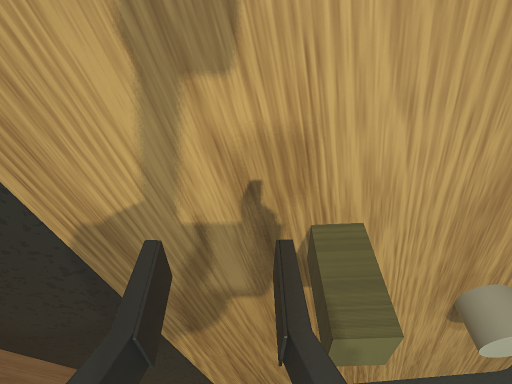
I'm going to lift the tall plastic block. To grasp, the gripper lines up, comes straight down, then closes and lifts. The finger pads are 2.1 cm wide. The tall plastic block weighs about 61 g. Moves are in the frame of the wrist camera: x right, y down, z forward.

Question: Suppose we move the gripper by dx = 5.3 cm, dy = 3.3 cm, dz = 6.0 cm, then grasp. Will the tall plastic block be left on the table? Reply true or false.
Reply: true

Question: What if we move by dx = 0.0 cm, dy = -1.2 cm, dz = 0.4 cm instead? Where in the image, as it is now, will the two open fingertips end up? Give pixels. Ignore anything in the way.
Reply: (170, 224) and (273, 223)

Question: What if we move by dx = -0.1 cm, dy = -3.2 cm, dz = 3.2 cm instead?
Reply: (185, 172) and (268, 172)

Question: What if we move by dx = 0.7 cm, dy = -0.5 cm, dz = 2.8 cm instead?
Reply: (200, 234) and (285, 233)

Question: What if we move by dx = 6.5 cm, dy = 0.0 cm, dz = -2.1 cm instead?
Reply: (377, 275) and (506, 274)

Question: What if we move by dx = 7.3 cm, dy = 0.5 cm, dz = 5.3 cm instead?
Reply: (337, 247) and (408, 247)

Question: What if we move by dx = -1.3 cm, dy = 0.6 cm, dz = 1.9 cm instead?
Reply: (148, 263) and (239, 263)

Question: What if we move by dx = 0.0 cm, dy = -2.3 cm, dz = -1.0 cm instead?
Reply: (158, 194) and (276, 194)

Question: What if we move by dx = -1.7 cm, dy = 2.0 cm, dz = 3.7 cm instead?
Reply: (152, 284) and (232, 283)
